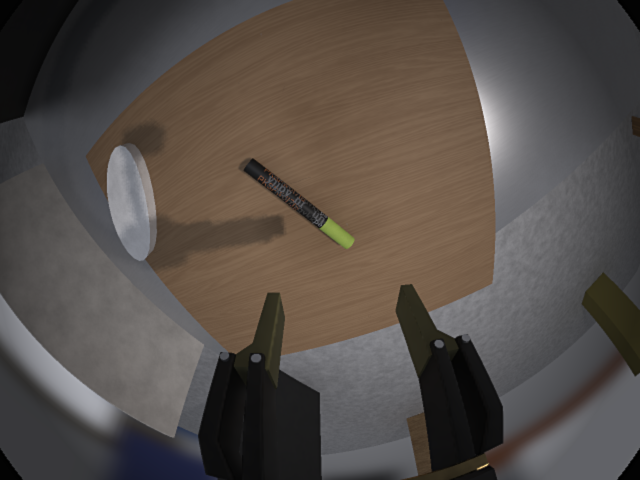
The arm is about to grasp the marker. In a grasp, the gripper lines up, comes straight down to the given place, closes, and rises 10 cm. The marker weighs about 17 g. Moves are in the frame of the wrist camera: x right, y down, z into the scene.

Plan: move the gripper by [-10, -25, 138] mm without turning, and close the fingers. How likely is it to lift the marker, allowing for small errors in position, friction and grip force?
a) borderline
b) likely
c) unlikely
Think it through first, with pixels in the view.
Open fingertips: [291, 252] and [352, 249]
Their height above the table: 6 mm
Way in: clear.
The fingers overlap it by 11 mm from their tips.
They only catch its edge, so the first finger pushes it aside.
Answer: c

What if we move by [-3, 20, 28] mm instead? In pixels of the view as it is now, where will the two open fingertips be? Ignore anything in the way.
[285, 322] and [381, 316]

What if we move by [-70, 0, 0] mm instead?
[183, 299] and [283, 300]

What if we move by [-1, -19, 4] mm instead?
[280, 274] and [394, 268]

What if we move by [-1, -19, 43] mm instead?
[289, 267] and [379, 262]

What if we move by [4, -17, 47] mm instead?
[296, 269] and [385, 264]

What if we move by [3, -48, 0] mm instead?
[286, 226] and [403, 221]

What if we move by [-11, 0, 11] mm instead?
[268, 301] and [376, 295]

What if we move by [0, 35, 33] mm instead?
[290, 337] and [381, 331]
